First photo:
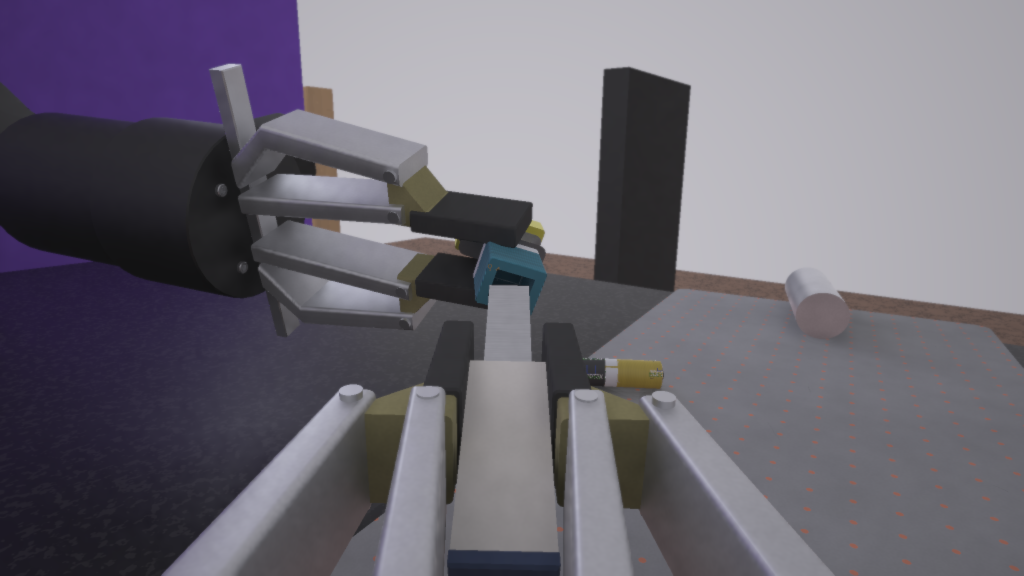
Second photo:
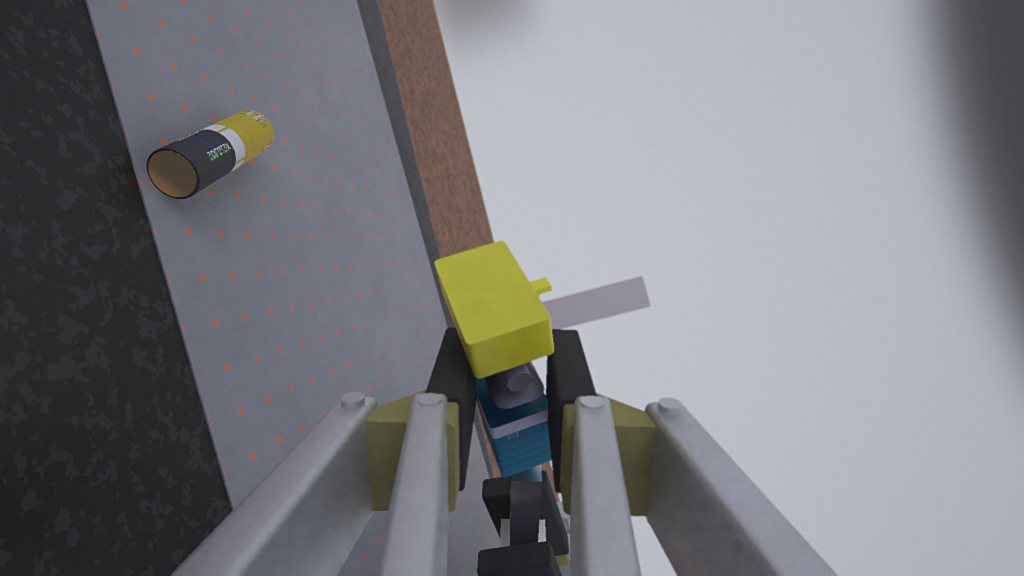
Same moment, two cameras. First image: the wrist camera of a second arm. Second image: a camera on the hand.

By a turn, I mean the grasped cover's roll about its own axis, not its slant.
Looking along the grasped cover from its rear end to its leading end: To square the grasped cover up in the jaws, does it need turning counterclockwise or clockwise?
Clockwise
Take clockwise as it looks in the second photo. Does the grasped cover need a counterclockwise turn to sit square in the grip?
No
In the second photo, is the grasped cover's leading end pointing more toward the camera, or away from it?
Away
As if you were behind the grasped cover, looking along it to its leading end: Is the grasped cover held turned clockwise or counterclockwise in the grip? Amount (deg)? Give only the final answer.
Counterclockwise, 19.1 degrees
